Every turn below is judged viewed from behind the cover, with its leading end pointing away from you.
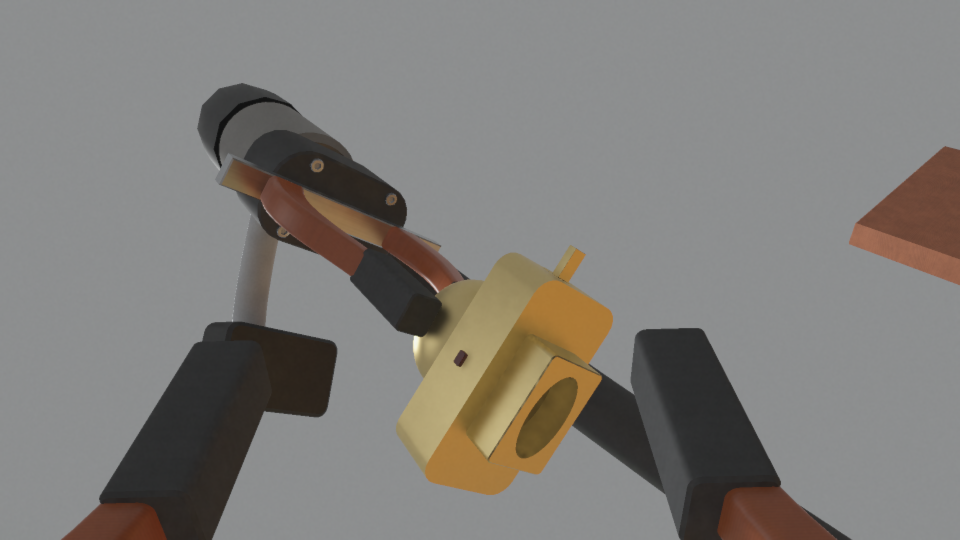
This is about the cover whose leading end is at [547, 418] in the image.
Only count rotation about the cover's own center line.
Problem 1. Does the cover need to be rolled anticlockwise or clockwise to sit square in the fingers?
Clockwise
